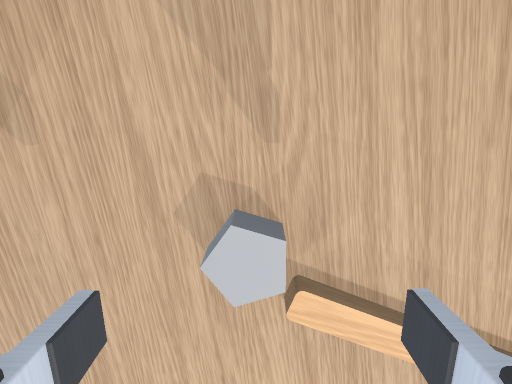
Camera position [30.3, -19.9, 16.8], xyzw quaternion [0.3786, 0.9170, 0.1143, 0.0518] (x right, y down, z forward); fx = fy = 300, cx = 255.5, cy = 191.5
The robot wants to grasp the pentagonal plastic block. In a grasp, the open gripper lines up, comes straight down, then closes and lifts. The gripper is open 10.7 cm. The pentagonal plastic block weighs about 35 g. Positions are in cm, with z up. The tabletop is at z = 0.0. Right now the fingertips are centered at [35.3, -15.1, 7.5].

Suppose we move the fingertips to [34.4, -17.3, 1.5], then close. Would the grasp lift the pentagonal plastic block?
No.

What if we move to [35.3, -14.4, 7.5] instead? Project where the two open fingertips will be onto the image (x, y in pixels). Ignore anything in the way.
[118, 327] and [414, 326]

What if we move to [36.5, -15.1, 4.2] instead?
[123, 285] and [350, 284]

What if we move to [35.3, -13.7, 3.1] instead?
[168, 277] and [380, 276]

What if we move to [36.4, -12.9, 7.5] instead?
[133, 369] and [417, 368]

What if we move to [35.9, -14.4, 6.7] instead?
[118, 322] and [392, 321]

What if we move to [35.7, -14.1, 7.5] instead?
[120, 339] and [412, 338]
